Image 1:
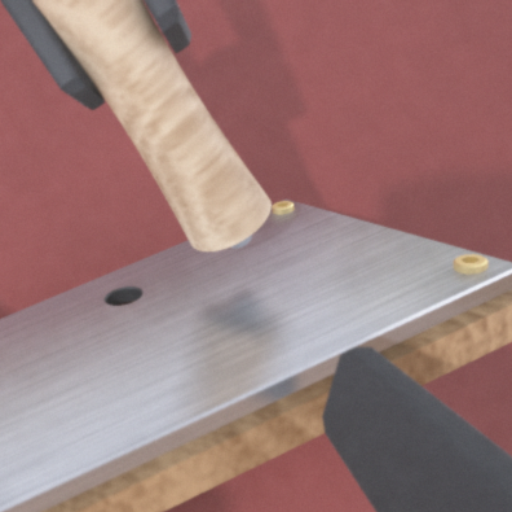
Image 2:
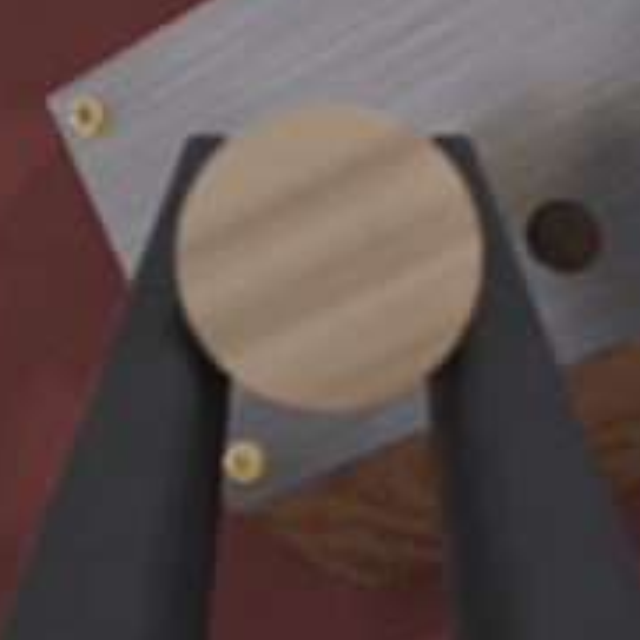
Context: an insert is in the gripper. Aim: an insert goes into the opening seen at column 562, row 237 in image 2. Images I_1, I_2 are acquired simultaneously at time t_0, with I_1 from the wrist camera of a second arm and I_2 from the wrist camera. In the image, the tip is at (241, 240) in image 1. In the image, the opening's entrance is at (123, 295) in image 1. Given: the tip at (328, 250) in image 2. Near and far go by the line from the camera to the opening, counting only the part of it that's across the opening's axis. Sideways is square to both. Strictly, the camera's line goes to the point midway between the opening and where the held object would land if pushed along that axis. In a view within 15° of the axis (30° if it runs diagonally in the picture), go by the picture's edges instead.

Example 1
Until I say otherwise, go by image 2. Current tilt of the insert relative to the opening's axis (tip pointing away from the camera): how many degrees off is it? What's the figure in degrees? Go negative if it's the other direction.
21
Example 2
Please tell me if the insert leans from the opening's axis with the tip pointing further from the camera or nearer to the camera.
further
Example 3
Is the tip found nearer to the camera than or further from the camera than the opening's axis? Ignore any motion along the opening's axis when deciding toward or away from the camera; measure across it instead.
further
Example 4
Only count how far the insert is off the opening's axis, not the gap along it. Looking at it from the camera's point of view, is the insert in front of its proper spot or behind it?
behind
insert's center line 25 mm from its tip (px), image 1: (184, 150)
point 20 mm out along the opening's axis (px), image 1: (104, 214)
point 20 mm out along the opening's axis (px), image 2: (530, 263)
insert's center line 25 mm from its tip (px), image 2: (328, 251)
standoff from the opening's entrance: 0.70 cm
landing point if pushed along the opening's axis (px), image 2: (348, 242)
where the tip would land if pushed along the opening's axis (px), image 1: (245, 269)
